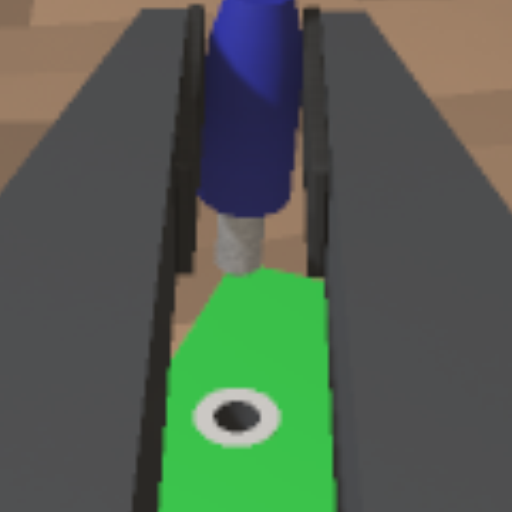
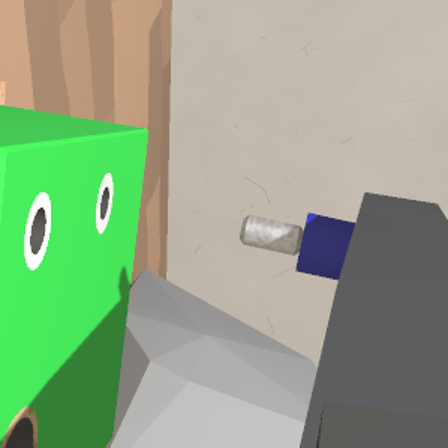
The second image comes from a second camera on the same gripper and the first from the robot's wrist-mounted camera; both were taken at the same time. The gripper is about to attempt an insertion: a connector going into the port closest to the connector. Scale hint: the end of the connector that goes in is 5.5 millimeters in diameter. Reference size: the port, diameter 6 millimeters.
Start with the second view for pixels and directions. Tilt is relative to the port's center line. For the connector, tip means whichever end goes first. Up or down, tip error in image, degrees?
Up 4°
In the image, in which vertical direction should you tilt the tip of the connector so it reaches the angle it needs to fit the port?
Down
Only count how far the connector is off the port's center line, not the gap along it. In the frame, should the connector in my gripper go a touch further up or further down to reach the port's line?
up
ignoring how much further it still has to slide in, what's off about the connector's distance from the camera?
it's too close
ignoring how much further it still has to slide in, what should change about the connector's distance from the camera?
make it farther
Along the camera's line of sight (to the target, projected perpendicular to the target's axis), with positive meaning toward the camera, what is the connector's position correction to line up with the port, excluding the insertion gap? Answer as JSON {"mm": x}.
{"mm": -1}
